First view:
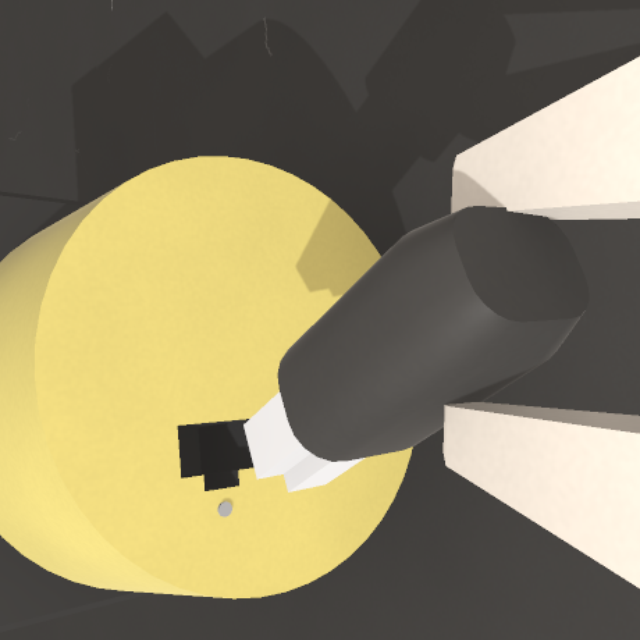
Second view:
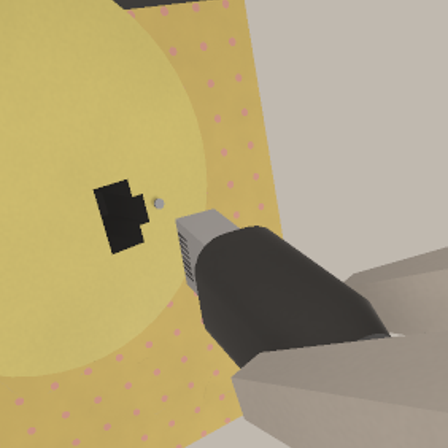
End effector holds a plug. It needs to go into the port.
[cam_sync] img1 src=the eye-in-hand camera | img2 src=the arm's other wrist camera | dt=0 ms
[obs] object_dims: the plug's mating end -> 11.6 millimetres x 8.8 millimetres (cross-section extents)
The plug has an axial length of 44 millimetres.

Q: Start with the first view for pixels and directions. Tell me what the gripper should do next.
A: Tilt the plug's rear end 16° down in the image and 9° away from the camera, pivoting on its tip. Move the plug 1 mm up in the image and 3 mm away from the camera. Then slide it straight in.
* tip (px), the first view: (294,445)
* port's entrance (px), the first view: (219,447)
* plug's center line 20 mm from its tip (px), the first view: (377,379)
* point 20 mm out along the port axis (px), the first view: (309,434)
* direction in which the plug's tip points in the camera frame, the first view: [-0.58, 0.46, 0.67]
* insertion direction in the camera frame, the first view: [-0.76, 0.19, 0.63]
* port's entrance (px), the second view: (119,217)
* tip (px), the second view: (199,246)
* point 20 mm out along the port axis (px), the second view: (186,229)
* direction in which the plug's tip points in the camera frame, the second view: [-0.53, -0.46, 0.71]
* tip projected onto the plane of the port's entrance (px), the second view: (129,231)
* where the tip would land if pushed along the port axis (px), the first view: (199,457)
